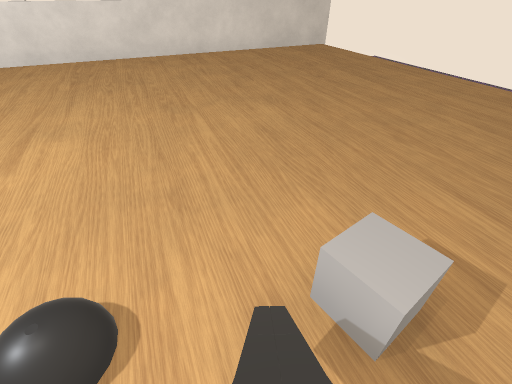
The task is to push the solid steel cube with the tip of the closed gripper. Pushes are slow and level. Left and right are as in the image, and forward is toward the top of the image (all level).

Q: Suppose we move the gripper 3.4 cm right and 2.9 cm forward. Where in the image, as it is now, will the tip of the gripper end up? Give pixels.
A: (335, 264)

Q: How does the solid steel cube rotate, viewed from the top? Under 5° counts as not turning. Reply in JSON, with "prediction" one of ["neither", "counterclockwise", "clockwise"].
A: {"prediction": "clockwise"}

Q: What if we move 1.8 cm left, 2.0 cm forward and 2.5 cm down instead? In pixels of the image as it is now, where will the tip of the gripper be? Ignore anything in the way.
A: (233, 308)

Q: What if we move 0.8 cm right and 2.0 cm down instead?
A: (286, 344)

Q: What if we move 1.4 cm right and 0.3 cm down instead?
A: (301, 326)

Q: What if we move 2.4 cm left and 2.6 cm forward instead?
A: (218, 270)
